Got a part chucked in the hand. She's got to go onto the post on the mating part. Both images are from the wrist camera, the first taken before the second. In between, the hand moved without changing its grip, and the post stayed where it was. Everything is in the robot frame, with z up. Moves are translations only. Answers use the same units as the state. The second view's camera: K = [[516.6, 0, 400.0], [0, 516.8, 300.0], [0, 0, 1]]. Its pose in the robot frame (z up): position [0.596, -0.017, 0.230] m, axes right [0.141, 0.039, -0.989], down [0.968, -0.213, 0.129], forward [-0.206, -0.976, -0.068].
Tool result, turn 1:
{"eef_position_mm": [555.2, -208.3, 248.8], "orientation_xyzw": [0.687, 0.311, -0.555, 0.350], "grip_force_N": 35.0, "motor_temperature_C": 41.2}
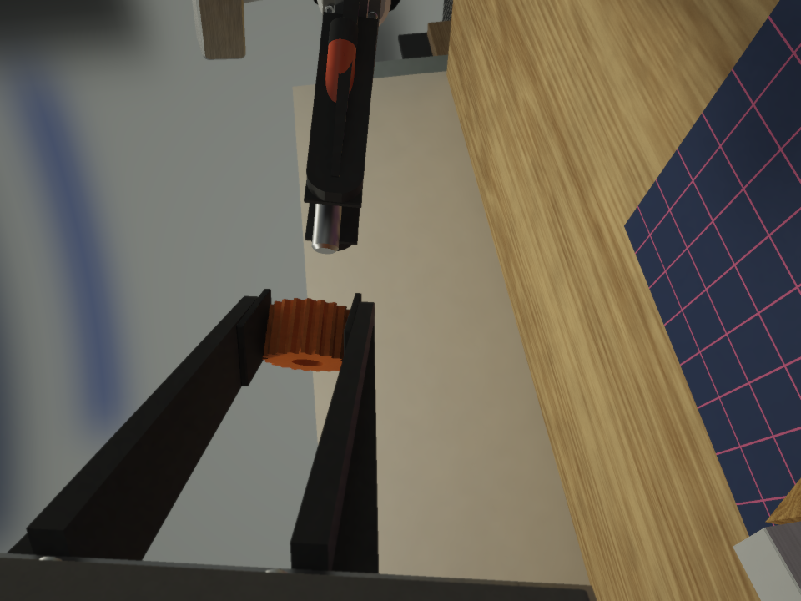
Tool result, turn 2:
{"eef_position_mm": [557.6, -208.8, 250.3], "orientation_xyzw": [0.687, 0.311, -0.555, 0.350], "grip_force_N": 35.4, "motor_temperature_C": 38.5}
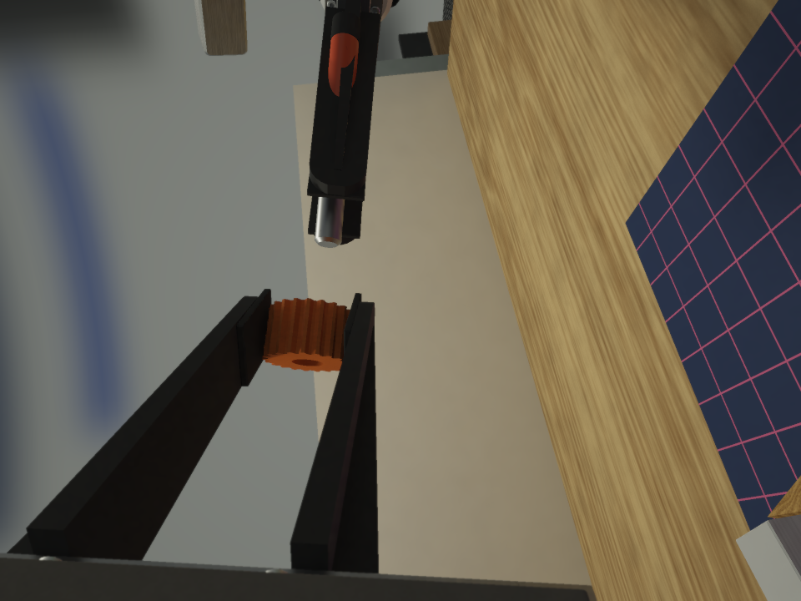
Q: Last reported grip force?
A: 35.4 N

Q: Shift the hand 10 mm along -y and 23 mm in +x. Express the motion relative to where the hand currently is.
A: [23.0, -10.0, 0.0]
